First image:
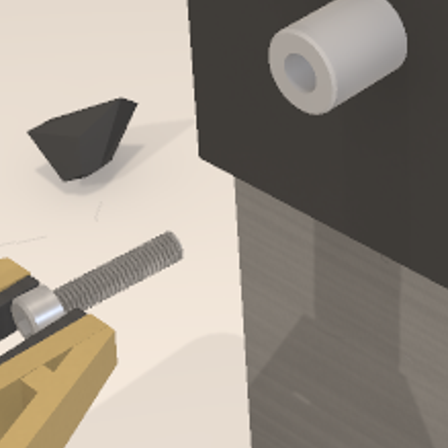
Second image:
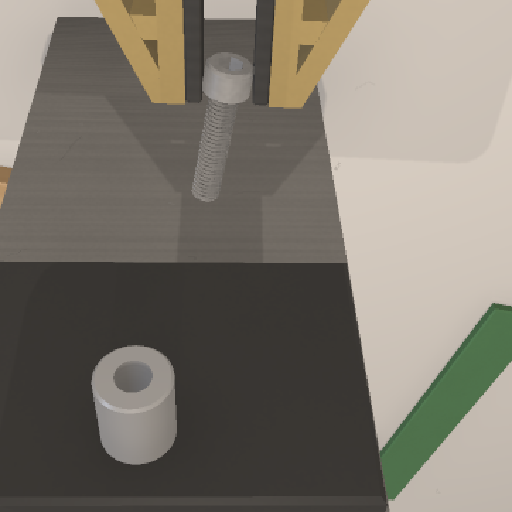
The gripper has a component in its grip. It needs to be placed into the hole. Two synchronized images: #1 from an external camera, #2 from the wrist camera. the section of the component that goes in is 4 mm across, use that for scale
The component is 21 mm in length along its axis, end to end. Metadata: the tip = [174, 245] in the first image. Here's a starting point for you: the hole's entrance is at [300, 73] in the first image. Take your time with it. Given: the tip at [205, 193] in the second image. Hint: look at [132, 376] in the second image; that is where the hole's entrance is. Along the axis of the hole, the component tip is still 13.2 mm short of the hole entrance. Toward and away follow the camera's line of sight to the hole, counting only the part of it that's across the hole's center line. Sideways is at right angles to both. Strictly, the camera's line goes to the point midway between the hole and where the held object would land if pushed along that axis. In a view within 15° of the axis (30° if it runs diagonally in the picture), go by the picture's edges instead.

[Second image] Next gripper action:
Swing the component's tail end 9 deg to the left, pivoting on its tip. Move the component 11.0 mm to the left and 21.2 mm toward the viewer. Then slide it straight in.
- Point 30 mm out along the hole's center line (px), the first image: [104, 187]
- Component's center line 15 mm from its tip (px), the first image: [68, 300]
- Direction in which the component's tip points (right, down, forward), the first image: [0.75, -0.37, 0.55]
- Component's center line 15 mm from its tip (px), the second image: [223, 103]
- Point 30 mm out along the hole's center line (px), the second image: [115, 208]
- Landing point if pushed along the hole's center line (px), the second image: [205, 258]
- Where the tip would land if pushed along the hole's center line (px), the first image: [251, 196]
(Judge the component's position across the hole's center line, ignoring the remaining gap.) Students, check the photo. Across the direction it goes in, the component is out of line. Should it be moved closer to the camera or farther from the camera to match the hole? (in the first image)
Closer
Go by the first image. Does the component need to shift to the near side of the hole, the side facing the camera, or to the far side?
near
